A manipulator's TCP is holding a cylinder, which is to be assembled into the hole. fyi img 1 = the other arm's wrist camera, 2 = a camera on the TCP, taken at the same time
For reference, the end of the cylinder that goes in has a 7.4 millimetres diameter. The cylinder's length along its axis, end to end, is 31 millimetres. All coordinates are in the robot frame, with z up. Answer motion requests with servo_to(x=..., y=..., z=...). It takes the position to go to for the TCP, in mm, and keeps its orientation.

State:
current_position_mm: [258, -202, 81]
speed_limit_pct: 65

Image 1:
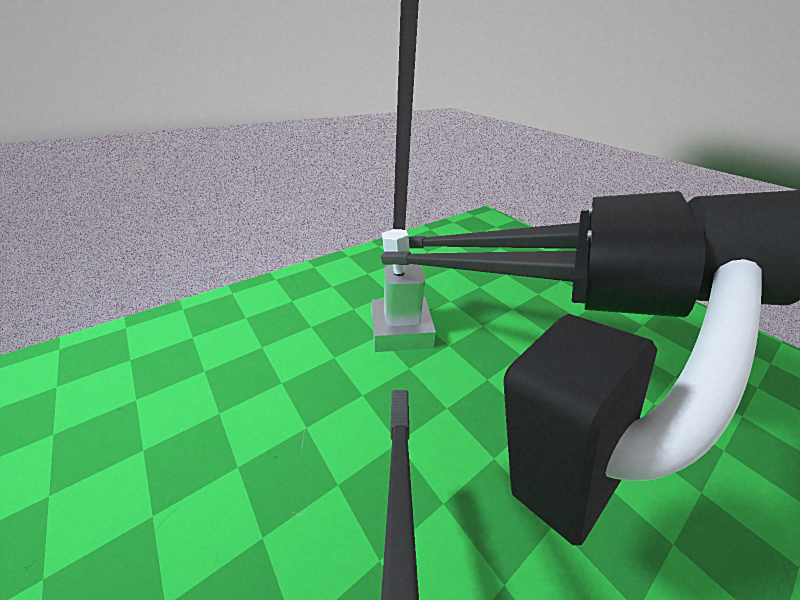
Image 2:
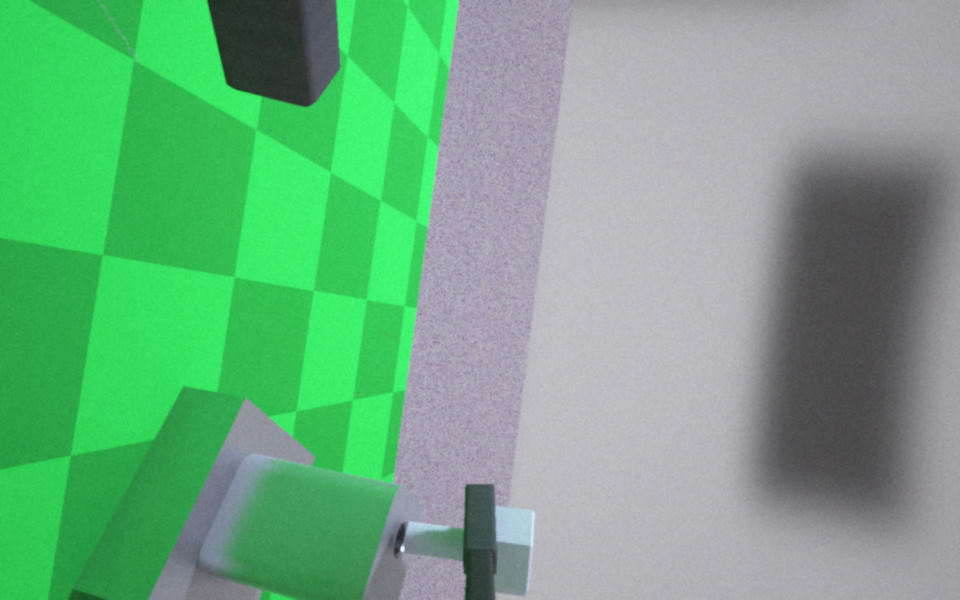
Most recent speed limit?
65%
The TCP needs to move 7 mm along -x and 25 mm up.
servo_to(x=251, y=-202, z=106)
